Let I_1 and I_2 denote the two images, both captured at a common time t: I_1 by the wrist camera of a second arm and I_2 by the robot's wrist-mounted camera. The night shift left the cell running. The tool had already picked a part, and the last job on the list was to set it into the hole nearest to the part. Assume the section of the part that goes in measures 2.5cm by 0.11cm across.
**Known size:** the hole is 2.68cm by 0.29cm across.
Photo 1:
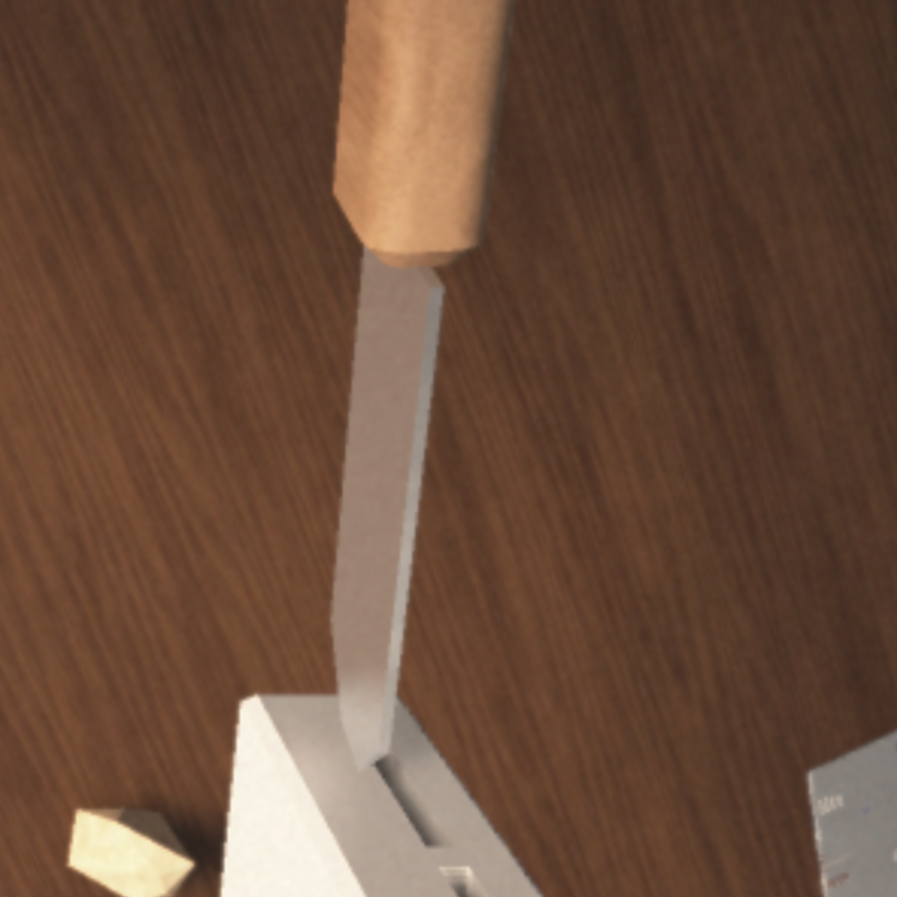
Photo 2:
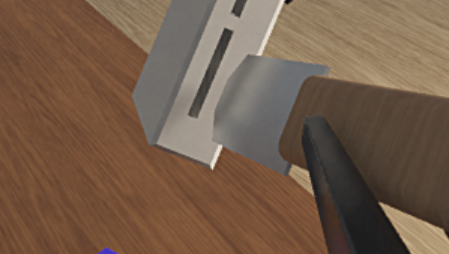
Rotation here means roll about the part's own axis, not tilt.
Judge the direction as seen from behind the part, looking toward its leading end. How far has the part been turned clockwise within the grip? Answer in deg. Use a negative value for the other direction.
24.2

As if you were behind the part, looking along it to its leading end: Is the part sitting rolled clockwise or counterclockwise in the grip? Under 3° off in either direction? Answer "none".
clockwise

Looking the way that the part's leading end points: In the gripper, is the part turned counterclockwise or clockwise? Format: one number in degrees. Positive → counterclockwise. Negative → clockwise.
-24.2

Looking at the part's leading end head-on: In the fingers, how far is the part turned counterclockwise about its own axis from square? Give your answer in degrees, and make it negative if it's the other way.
24.2
